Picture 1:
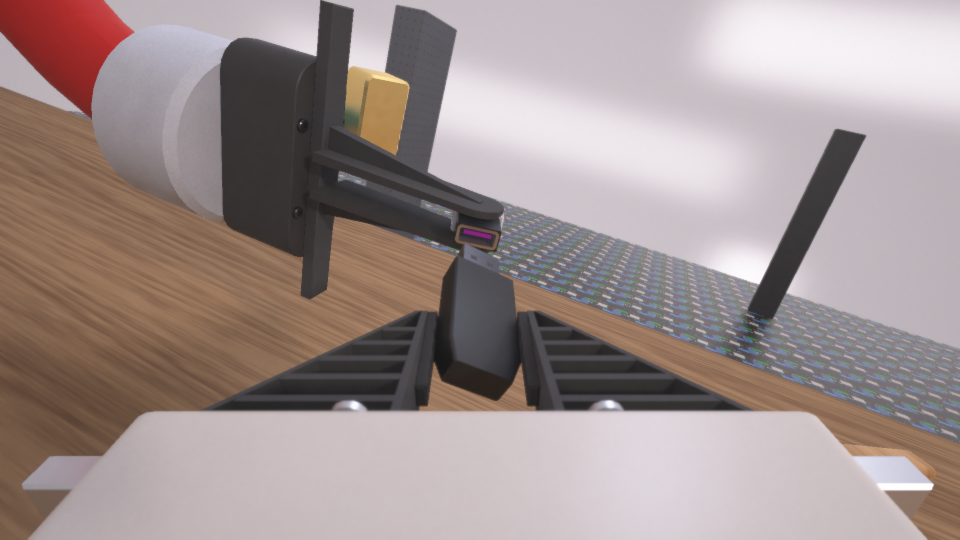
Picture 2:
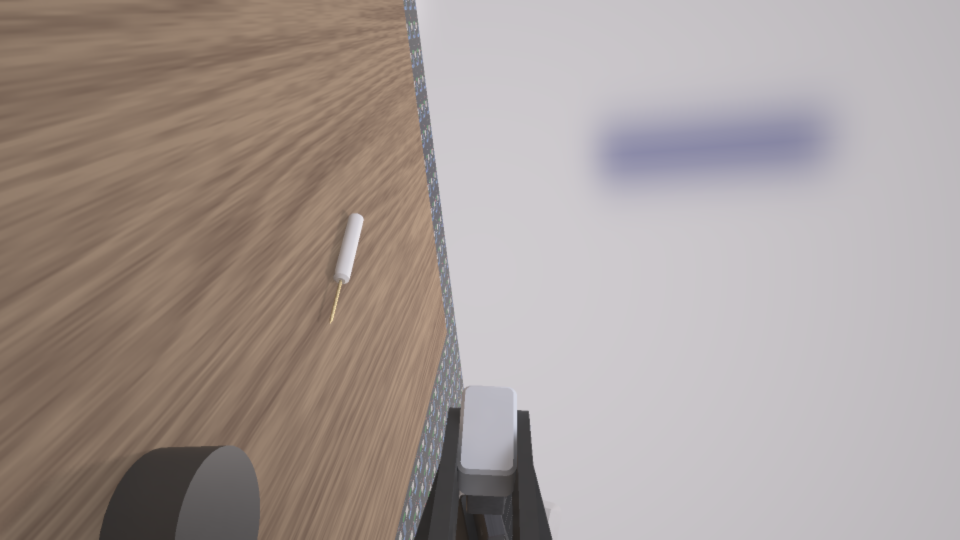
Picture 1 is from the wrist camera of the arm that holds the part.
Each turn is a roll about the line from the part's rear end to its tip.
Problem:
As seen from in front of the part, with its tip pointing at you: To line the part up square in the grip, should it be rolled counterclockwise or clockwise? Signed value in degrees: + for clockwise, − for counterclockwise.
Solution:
+28
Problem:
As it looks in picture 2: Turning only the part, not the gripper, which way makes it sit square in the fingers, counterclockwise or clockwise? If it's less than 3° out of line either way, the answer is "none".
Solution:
clockwise
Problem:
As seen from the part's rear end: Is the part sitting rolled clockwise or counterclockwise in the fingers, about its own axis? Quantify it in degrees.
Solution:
clockwise, 28°
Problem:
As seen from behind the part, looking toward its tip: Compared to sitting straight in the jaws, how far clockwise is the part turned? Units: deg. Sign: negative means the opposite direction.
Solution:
+28
